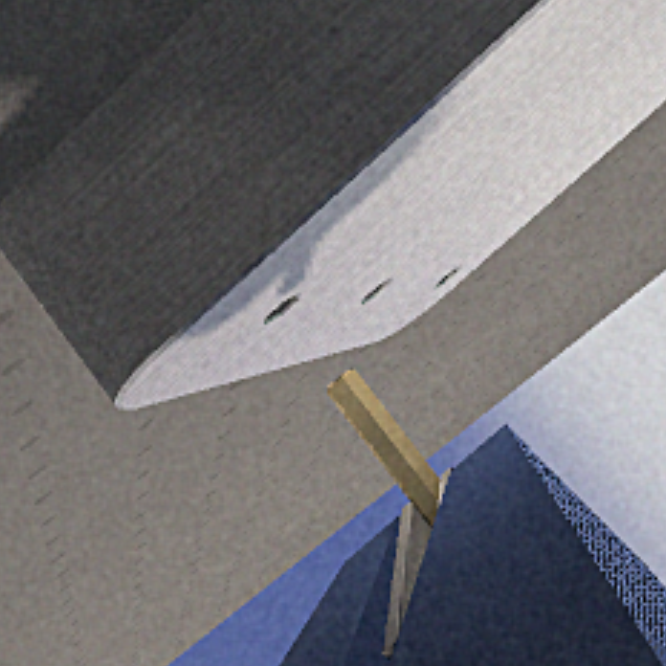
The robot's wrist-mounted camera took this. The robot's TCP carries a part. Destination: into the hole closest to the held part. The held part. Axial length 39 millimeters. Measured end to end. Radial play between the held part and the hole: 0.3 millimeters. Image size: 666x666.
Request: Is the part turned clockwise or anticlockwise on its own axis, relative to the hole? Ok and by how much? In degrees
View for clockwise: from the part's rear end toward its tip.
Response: Unclear from this view: somewhere between 25° clockwise and 9° anticlockwise. A closer look or another angle would help.
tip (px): [339, 379]
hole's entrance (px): [282, 308]
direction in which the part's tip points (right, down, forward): [-0.63, -0.75, 0.21]
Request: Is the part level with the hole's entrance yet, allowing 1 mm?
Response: no
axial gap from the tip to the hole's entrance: 0.7 cm
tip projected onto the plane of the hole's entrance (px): [283, 307]
